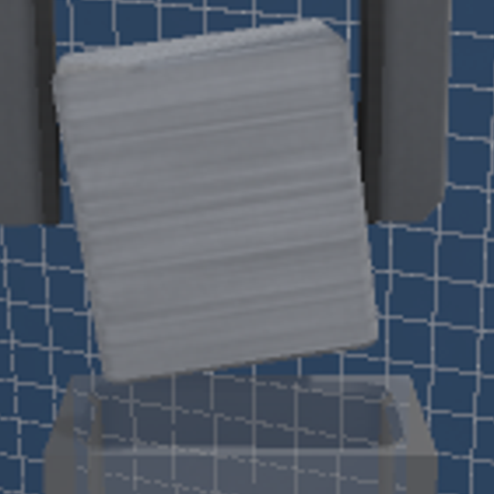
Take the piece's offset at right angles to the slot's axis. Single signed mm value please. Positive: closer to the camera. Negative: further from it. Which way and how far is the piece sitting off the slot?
-7

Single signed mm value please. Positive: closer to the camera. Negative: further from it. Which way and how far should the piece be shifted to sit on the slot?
7

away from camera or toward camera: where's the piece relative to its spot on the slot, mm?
away from camera, 7 mm

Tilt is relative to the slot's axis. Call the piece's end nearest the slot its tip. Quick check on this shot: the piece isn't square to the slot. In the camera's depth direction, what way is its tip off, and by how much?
Away from the camera, 2°

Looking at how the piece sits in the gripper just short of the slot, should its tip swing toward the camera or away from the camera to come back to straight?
Its tip should swing 2° toward the camera.

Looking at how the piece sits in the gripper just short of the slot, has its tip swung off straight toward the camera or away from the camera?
Its tip has swung 2° away from the camera.

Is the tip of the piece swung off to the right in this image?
Yes.

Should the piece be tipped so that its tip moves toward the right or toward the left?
Its tip should move toward the left.

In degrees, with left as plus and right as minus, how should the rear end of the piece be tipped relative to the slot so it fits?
-8°
